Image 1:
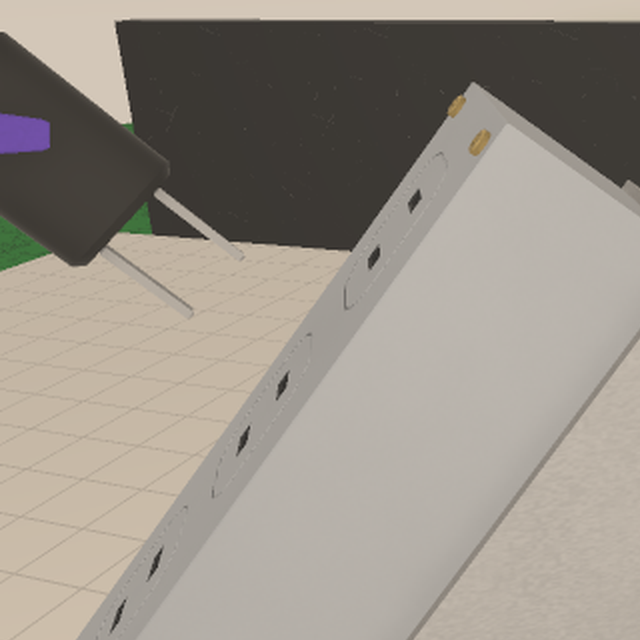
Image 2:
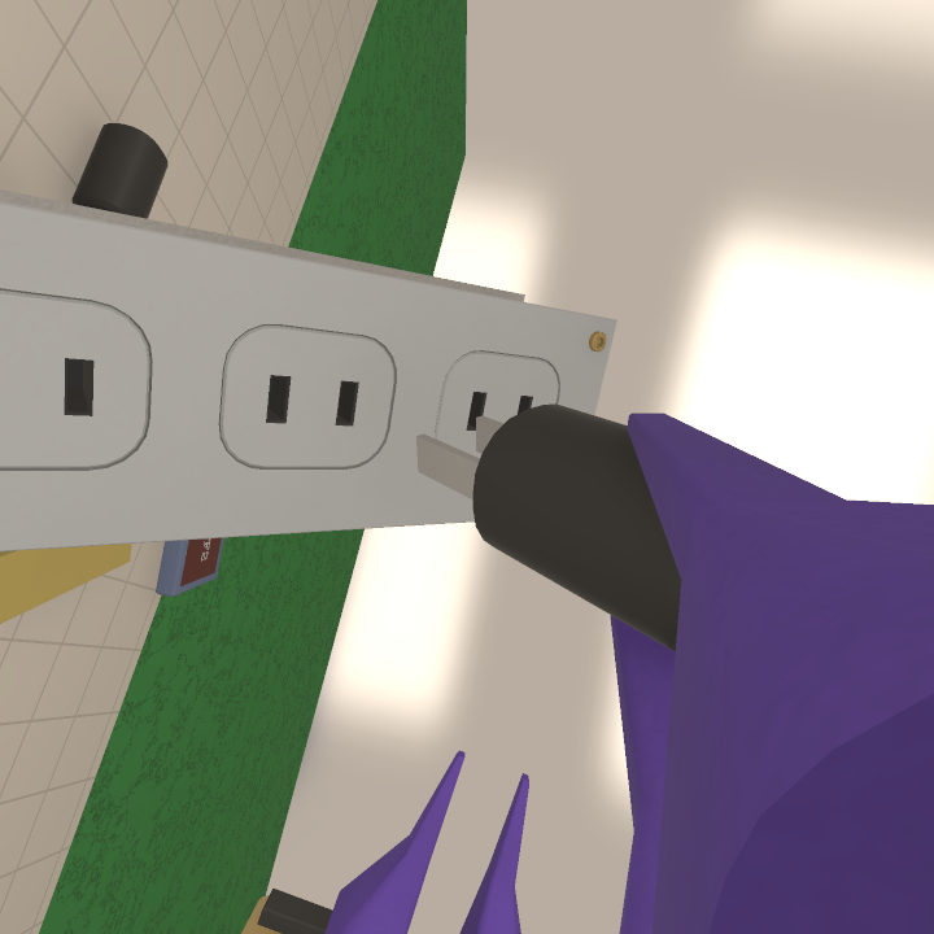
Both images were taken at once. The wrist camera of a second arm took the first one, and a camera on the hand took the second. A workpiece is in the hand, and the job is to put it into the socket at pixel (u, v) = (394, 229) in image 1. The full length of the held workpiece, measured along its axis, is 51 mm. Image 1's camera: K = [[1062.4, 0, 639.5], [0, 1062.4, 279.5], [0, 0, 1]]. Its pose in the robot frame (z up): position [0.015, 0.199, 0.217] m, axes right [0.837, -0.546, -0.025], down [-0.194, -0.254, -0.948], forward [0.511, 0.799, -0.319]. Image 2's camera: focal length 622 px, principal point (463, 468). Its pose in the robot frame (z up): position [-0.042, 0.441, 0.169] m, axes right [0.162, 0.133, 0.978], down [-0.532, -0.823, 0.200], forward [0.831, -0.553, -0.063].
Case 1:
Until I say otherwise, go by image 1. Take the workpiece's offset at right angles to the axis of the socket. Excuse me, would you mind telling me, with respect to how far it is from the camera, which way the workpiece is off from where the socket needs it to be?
Too far from the camera

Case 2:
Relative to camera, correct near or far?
Near

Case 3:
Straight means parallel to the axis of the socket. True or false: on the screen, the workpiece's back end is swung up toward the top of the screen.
True

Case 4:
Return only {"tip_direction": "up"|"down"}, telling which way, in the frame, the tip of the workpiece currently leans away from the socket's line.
{"tip_direction": "down"}

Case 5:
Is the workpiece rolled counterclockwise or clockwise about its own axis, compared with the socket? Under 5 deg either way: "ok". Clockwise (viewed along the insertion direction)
Counterclockwise

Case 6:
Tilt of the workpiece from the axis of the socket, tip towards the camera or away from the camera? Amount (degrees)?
Away, 1 deg
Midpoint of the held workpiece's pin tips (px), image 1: (217, 285)
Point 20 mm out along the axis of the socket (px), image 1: (295, 166)
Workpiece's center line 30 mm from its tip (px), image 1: (63, 170)
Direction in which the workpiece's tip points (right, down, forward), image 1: [0.68, 0.63, 0.38]
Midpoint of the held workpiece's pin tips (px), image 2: (449, 442)
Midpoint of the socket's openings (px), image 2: (500, 413)
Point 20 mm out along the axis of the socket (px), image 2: (561, 439)
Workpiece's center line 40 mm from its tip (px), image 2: (652, 530)
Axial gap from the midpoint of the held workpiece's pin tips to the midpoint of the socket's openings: 19 mm
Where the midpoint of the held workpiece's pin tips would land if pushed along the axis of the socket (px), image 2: (397, 413)
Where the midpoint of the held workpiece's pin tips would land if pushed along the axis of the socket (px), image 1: (315, 341)

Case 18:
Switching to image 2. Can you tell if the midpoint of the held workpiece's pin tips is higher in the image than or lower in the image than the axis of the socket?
Lower

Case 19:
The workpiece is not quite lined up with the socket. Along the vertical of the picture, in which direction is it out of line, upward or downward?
Downward
